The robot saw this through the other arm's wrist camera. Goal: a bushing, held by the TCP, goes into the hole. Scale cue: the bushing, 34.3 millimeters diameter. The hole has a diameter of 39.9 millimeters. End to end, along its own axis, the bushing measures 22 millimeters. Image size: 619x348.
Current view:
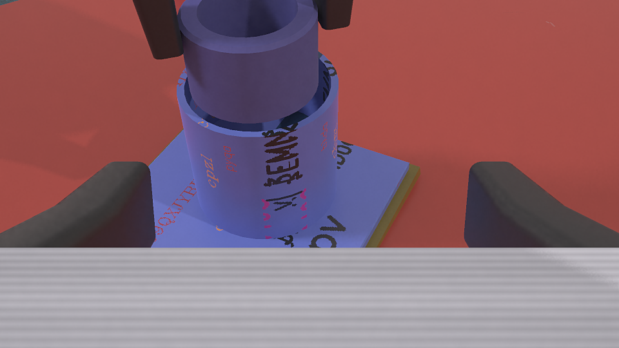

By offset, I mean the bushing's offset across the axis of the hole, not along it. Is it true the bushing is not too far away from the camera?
Yes

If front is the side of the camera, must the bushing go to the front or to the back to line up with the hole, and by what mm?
To the back, 2.4 mm.

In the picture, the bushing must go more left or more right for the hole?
More right
